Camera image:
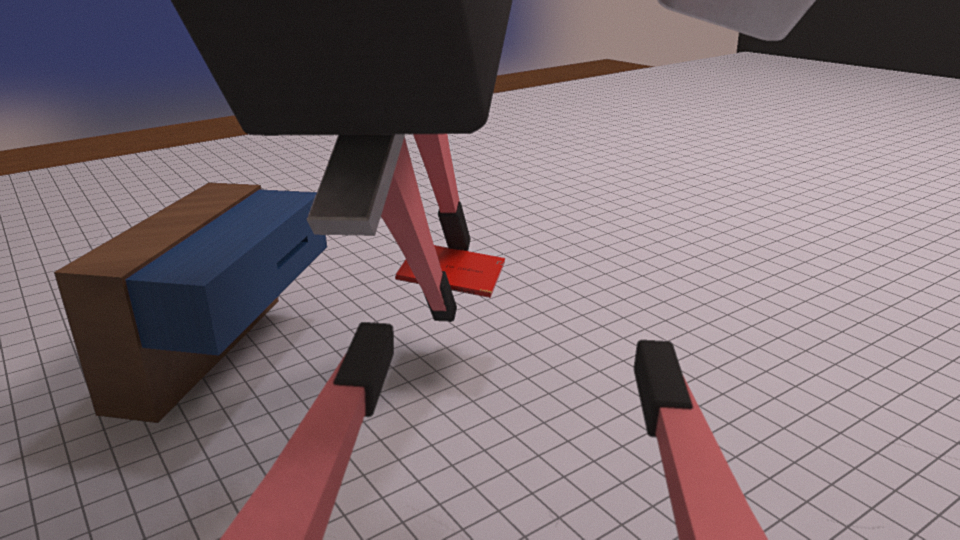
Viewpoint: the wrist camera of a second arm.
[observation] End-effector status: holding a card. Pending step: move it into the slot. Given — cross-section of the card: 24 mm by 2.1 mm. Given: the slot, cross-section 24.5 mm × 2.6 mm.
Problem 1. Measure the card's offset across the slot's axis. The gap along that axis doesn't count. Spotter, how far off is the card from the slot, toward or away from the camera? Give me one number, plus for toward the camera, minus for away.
-2.6 mm
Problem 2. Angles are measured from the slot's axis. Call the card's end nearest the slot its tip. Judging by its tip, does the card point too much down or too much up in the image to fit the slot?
up
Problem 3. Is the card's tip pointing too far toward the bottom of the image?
No
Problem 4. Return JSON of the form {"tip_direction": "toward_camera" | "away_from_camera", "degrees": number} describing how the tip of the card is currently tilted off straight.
{"tip_direction": "toward_camera", "degrees": 3}
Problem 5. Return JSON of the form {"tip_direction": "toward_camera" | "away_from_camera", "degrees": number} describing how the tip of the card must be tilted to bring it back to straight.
{"tip_direction": "away_from_camera", "degrees": 3}
